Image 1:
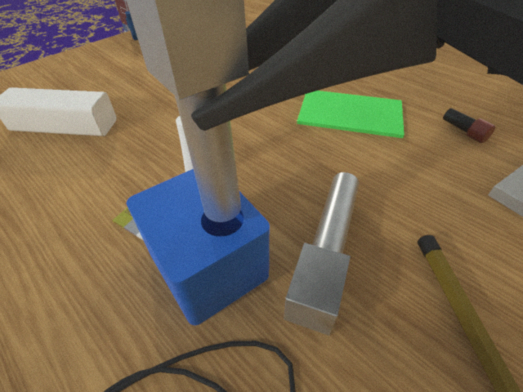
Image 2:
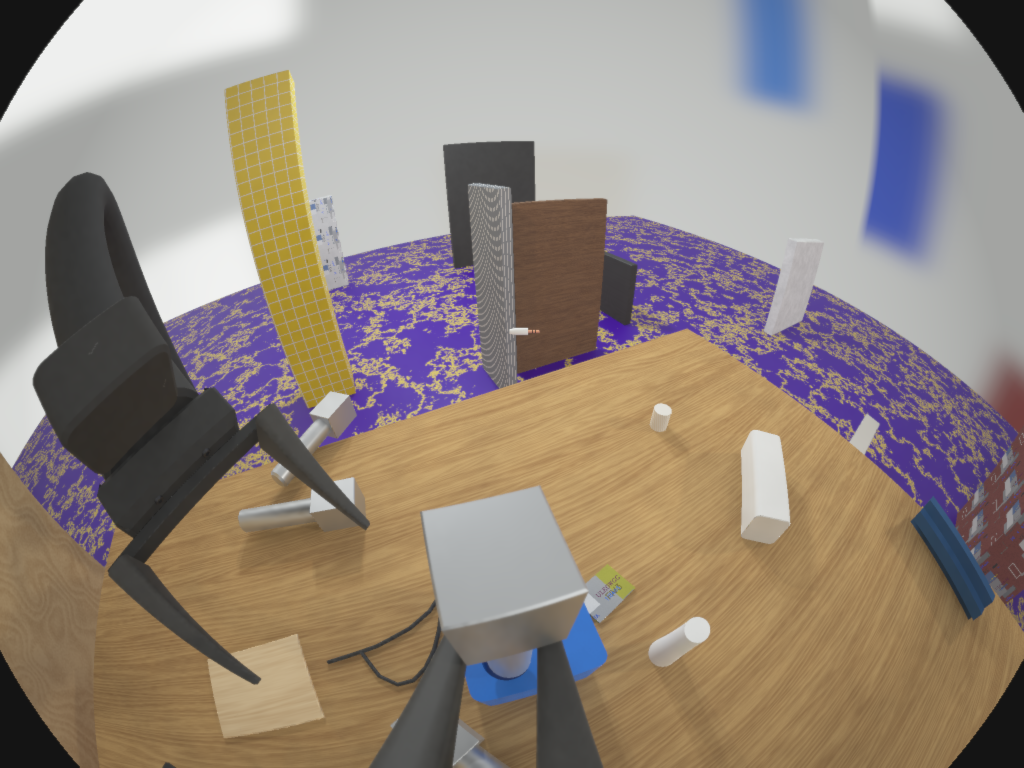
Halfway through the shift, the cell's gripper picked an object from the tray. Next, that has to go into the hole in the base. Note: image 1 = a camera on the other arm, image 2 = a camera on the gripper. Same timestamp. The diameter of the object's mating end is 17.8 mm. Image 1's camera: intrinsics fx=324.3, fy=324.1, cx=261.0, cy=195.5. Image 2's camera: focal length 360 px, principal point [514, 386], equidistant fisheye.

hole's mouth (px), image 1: [222, 219]
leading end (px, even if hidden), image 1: [223, 210]
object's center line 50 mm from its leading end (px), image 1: [206, 121]
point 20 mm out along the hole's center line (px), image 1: [217, 190]
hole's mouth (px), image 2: [505, 658]
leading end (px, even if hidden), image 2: [509, 659]
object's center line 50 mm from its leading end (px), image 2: [505, 629]
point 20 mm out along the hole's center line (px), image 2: [503, 649]
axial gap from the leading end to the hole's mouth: 4.4 mm
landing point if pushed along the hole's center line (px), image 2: [509, 660]
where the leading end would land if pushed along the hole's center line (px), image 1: [223, 216]
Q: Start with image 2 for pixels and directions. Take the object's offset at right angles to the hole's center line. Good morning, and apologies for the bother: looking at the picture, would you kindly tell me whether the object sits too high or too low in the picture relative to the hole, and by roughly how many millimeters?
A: Too low, by 1.2 mm
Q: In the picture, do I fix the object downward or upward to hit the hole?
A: Fix it upward in the picture.
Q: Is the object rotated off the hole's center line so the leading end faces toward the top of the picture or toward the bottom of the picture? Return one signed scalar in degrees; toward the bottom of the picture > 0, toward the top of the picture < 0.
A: 1
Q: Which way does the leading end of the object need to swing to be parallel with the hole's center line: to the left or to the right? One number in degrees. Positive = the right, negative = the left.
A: 1
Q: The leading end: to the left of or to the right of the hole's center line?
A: right
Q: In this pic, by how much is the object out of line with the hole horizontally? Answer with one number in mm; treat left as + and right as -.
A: -1.6 mm
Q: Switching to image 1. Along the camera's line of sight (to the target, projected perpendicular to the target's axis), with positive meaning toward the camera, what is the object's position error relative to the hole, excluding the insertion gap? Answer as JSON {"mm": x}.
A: {"mm": -1.7}
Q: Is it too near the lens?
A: No
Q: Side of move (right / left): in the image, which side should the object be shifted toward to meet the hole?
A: Left
